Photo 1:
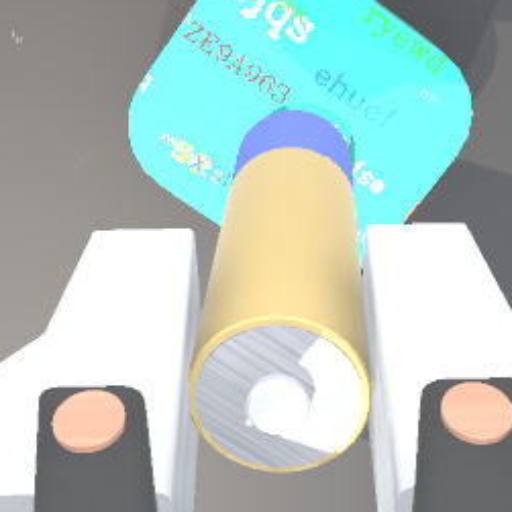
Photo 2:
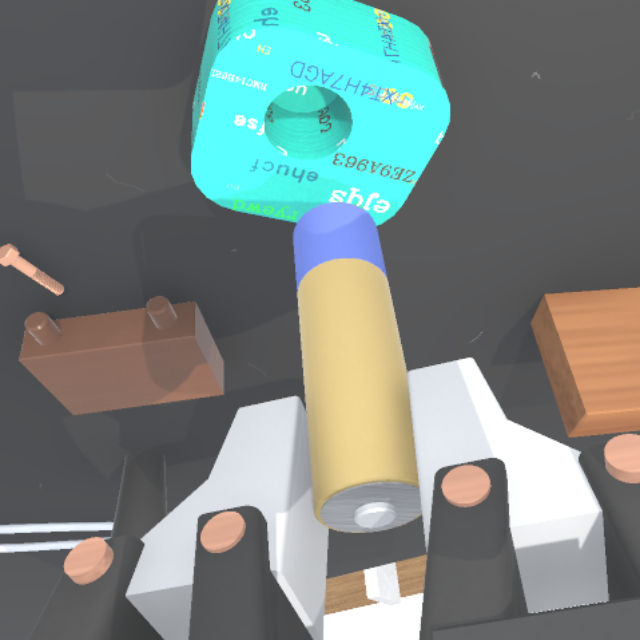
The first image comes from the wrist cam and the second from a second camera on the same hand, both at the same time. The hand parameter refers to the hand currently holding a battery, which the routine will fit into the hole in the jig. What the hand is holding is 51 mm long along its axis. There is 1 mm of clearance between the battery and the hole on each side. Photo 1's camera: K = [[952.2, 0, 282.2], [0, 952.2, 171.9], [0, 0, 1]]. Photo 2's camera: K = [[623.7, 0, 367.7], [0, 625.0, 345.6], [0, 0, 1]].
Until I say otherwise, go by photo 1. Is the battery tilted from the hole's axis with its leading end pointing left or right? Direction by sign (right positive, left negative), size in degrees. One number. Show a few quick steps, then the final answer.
Leading end at (293, 163)
50 mm back along its center line: (278, 399)
If it were straight, that would be at (294, 332)
The difference has a component of 15.7 px left
At about 13.27 px/mm, that's 15.7 / 13.27 = 1.2 mm
Its rear end leans asin(1.2 / 50) = 1° that way, so its leading end points right
Answer: +1

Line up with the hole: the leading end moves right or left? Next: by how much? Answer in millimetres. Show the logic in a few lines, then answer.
Leading end at (293, 163), hole at (302, 155)
Gap along the axis ≈ 23.4 mm
Pushed straight in, it lands at (293, 123)
Its miss has a component of 8.5 px left
Scale that way ≈ 6.69 px/mm
Offset = 8.5 / 6.69 = 1.3 mm
Answer: right, 1.3 mm

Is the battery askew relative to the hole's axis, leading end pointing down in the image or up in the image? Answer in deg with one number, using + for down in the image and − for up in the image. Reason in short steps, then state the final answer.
Leading end at (293, 163)
50 mm back along its center line: (278, 399)
If it were straight, that would be at (294, 332)
The difference has a component of 69.2 px down in the image
At about 12.1 px/mm, that's 69.2 / 12.1 = 5.7 mm
Its rear end leans asin(5.7 / 50) = 7° that way, so its leading end points up in the image
Answer: -7

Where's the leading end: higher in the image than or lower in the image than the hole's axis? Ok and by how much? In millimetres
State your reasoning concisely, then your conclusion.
Leading end at (293, 163), hole at (302, 155)
Gap along the axis ≈ 23.4 mm
Pushed straight in, it lands at (293, 123)
Its miss has a component of 32.3 px up in the image
Scale that way ≈ 6.52 px/mm
Offset = 32.3 / 6.52 = 5.0 mm
Answer: higher, 5.0 mm
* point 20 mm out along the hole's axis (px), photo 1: (303, 193)
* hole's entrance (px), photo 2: (308, 124)
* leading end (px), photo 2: (335, 235)
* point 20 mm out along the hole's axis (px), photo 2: (317, 202)
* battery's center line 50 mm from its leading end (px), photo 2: (374, 509)
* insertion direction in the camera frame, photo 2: [-0.13, -0.83, 0.54]
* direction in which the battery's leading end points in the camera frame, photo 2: [-0.13, -0.76, 0.63]
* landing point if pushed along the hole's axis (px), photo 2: (322, 144)
